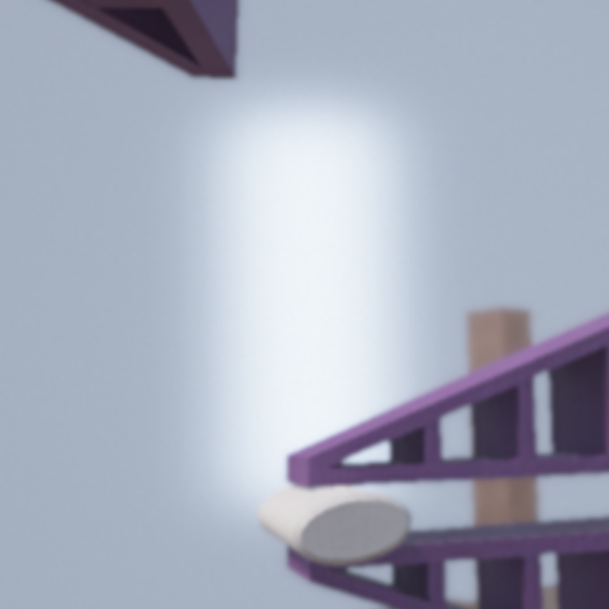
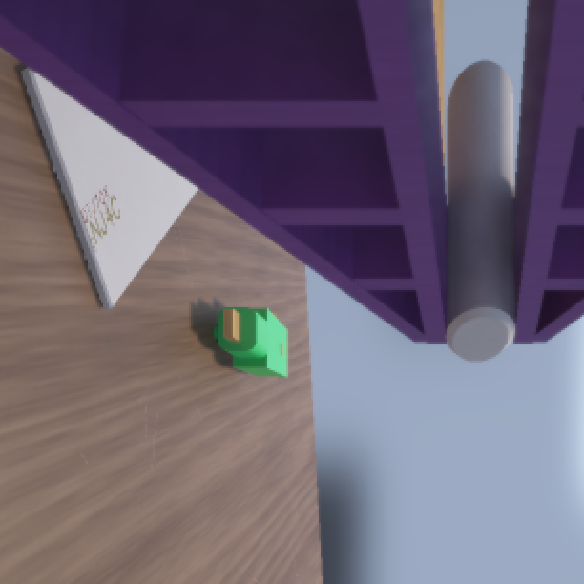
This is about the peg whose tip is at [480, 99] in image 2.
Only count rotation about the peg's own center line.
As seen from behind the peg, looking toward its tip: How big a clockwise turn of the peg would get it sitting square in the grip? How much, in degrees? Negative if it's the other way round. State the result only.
-7
